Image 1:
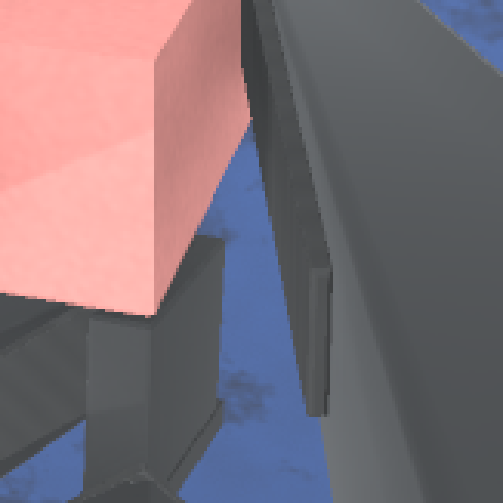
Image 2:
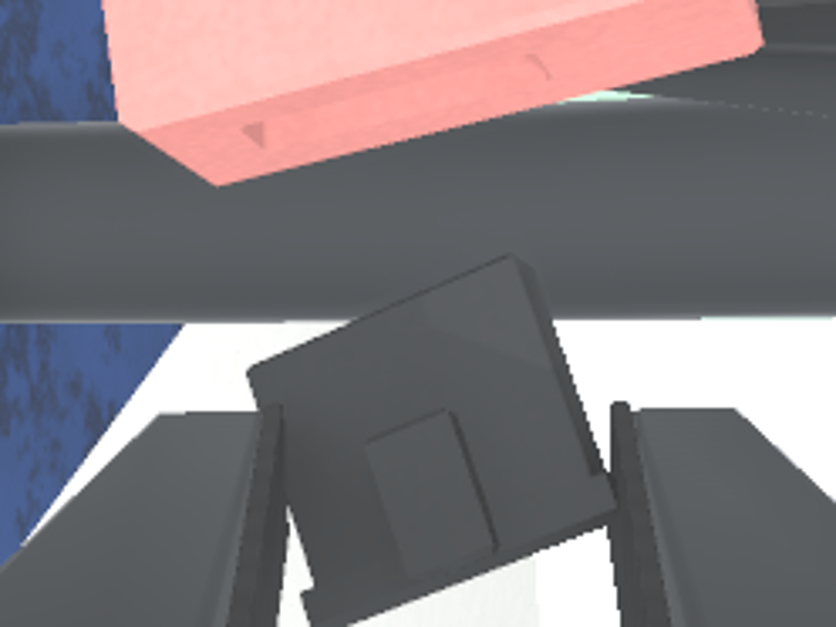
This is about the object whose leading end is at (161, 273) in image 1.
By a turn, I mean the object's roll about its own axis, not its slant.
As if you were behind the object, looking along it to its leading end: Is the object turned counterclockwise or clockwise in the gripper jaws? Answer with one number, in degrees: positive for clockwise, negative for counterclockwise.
-20
